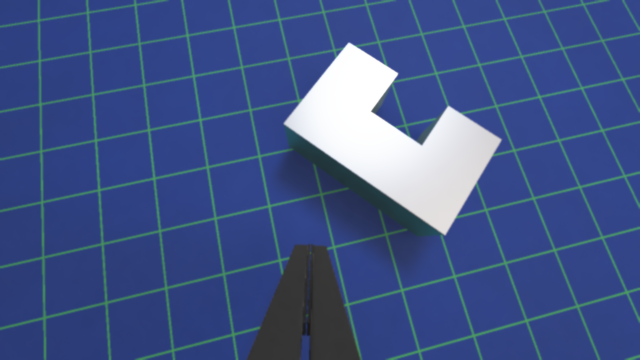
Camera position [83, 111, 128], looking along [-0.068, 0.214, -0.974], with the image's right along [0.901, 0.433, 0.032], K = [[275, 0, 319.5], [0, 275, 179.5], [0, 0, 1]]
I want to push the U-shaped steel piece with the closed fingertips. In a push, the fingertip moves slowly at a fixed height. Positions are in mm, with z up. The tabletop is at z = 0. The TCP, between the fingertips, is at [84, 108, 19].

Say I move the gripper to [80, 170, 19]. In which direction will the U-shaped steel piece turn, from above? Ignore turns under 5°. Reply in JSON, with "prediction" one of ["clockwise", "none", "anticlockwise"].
{"prediction": "clockwise"}
